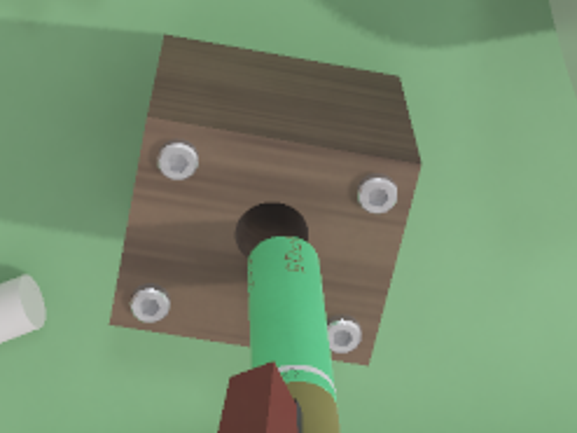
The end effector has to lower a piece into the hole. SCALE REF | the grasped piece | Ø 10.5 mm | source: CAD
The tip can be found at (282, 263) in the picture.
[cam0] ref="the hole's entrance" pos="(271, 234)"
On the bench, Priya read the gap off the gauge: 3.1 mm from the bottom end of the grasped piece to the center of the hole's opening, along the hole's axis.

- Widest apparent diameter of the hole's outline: 74 px
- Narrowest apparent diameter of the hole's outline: 64 px
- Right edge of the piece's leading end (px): (317, 261)
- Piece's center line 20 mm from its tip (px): (291, 364)
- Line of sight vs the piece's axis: 40°
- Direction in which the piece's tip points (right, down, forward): [-0.06, -0.41, 0.91]
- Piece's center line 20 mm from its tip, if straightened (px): (284, 351)
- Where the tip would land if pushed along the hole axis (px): (282, 251)

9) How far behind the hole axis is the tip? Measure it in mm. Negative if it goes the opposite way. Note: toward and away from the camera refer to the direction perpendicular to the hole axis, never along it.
3

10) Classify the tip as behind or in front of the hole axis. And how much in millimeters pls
Behind, 3 mm

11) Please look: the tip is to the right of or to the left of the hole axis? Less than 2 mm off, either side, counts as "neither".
neither

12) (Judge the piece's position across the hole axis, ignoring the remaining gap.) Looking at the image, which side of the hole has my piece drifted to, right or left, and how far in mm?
Right, 2 mm

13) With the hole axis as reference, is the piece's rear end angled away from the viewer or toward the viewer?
Away

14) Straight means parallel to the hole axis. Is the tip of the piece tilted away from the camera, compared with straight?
No
